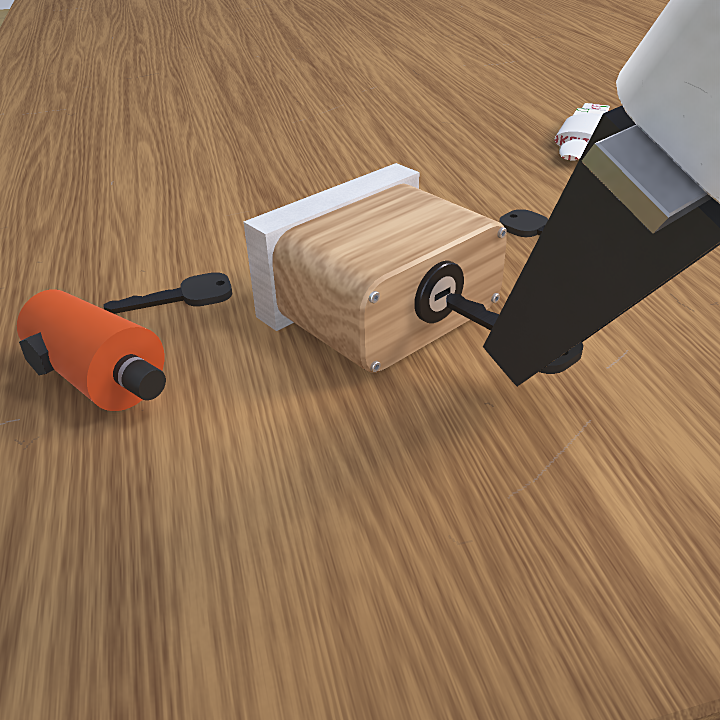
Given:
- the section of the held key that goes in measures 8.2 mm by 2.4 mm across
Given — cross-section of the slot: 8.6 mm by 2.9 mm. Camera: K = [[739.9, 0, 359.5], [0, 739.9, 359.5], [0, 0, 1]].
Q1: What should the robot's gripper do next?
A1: It's lined up and straight, so push it straight in.
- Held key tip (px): (448, 297)
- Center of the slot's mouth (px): (442, 294)
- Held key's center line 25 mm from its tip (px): (501, 324)
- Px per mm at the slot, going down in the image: 2.7
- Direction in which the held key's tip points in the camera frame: [-0.66, -0.44, 0.61]
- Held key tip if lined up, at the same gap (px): (448, 297)
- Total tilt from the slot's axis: 0°
